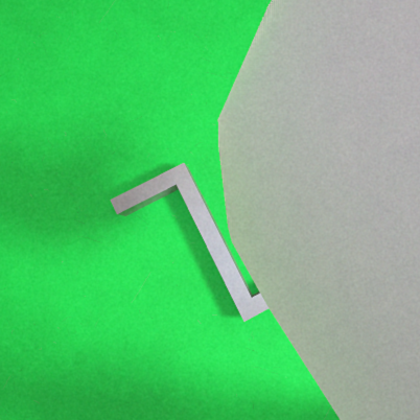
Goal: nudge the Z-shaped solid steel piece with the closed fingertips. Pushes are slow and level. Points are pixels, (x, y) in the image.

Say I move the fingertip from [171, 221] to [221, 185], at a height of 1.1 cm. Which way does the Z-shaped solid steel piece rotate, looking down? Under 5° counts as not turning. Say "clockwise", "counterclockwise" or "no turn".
clockwise

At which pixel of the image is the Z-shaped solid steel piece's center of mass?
[214, 240]

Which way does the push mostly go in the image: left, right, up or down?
right
